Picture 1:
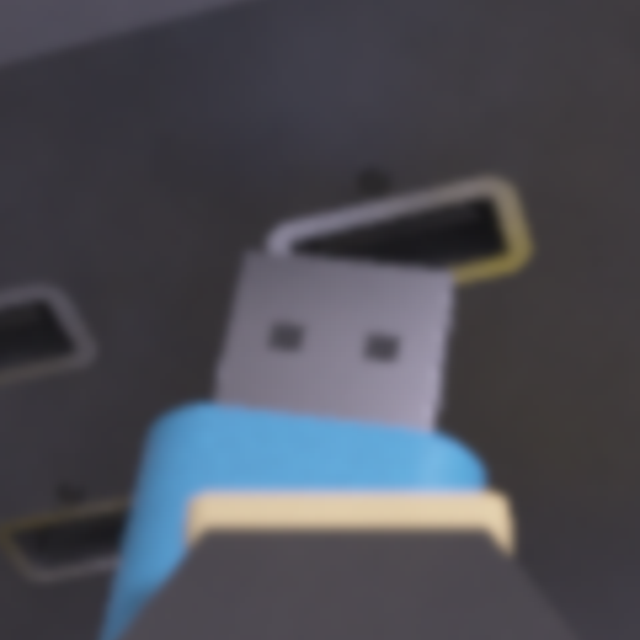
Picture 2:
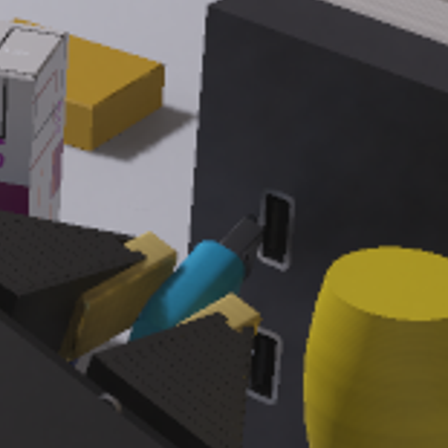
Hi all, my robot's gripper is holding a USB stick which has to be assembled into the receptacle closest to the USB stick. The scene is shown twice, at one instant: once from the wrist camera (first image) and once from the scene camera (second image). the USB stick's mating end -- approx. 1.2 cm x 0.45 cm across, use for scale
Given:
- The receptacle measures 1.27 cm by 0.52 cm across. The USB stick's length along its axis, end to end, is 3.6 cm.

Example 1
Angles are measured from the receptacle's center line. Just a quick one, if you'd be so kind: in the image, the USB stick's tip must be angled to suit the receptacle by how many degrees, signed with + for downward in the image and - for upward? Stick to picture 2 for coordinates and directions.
+13.5°
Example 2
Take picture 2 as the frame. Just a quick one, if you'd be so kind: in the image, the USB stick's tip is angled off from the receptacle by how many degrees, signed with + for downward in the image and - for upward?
-13.5°
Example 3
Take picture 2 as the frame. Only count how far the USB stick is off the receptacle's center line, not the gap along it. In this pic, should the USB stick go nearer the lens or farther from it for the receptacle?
Nearer
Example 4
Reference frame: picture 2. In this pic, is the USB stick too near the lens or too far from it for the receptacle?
Too far
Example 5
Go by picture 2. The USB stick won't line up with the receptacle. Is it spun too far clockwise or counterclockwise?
It's spun 16.6° too far clockwise.
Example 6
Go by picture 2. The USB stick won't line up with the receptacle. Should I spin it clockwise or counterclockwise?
Spin it 16.6° counterclockwise.
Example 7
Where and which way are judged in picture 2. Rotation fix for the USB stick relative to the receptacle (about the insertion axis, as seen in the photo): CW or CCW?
CCW
